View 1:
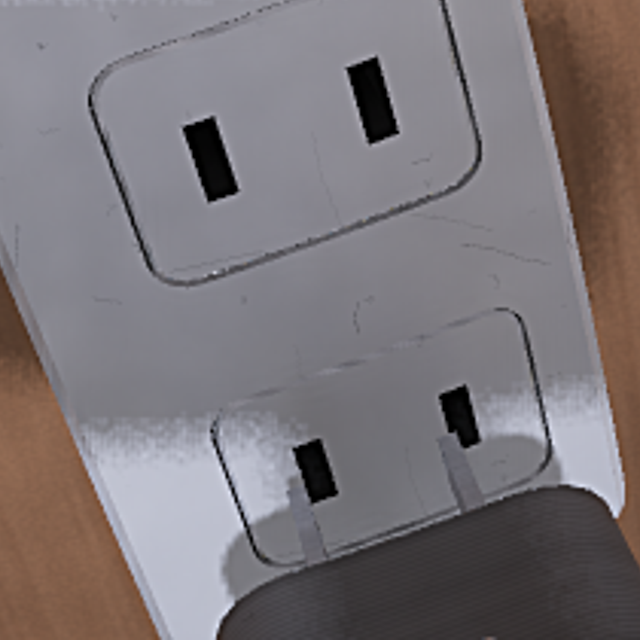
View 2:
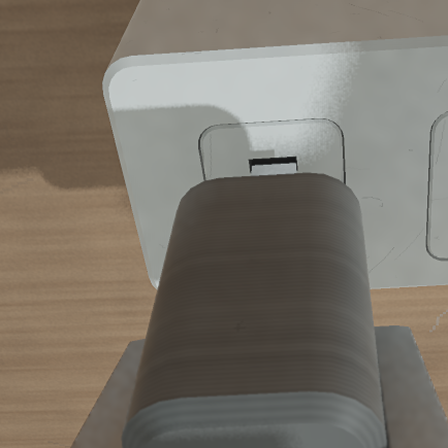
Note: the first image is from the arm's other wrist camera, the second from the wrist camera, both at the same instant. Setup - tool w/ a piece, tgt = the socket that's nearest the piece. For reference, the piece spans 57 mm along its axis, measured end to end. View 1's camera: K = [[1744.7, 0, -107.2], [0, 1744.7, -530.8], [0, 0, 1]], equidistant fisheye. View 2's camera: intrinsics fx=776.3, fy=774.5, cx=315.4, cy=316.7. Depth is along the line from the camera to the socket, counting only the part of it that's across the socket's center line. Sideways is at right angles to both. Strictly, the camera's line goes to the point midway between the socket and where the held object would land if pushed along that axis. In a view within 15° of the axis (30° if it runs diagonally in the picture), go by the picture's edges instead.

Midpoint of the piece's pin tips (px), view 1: (377, 484)
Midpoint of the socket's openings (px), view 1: (388, 446)
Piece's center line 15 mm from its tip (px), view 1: (421, 609)
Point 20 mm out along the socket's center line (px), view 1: (452, 606)
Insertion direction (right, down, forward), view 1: [-0.01, -0.15, 0.99]
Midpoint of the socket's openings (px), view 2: (277, 201)
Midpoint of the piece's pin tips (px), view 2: (278, 205)
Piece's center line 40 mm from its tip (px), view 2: (269, 394)
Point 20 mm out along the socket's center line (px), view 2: (273, 278)
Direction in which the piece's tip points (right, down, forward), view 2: [-0.01, -0.63, 0.77]
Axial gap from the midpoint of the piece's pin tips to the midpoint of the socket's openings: 0.45 cm
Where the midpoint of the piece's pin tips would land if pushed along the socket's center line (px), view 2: (279, 190)
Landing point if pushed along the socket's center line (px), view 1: (364, 450)
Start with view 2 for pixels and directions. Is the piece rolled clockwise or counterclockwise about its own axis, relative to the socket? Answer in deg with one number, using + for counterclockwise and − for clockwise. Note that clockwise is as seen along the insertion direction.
0
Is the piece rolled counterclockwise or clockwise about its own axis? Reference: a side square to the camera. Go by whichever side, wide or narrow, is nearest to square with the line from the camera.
Counterclockwise
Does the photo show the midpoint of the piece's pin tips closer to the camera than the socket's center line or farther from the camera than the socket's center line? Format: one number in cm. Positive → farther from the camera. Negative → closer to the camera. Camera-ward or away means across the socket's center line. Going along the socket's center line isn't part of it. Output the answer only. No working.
-0.20
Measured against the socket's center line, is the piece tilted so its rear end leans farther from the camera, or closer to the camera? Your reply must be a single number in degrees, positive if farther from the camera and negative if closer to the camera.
-1
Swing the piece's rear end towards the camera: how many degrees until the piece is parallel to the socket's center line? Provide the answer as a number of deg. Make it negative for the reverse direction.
-1
